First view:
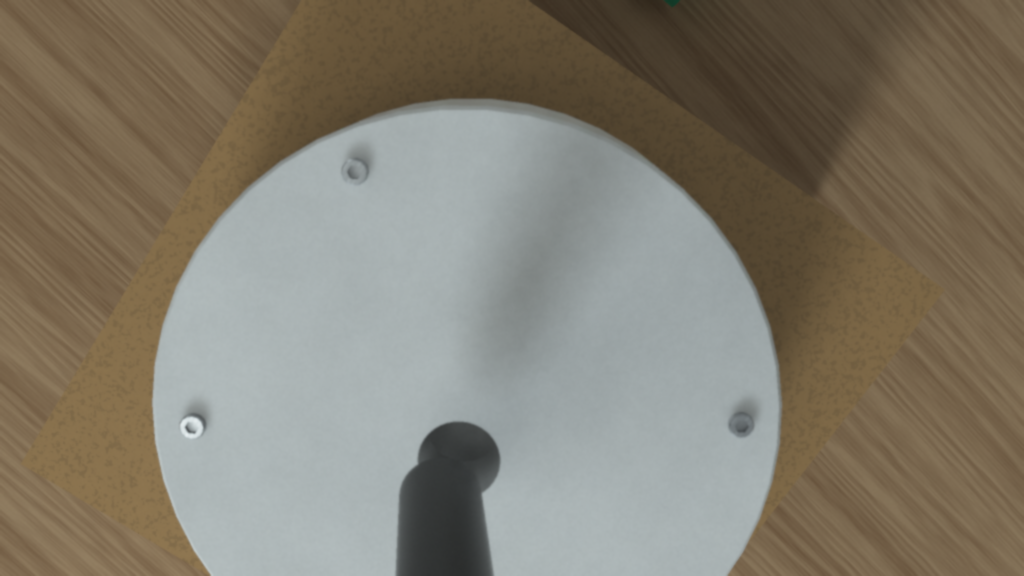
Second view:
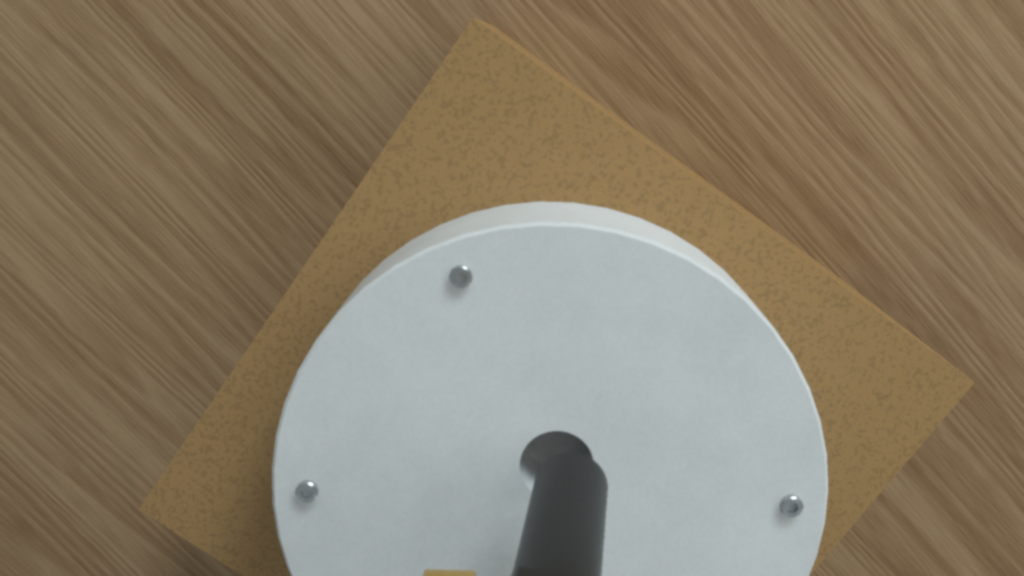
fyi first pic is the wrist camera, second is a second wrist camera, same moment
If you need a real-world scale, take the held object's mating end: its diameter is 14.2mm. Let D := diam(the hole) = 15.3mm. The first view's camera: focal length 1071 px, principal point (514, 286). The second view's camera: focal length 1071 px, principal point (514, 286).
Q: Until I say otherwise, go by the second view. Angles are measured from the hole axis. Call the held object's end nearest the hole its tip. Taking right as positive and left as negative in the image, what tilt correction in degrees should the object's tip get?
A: -5.4°
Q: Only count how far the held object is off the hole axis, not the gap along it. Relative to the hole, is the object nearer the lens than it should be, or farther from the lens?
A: Nearer
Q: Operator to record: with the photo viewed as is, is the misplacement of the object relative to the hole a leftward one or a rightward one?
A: Rightward
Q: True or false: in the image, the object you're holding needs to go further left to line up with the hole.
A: True
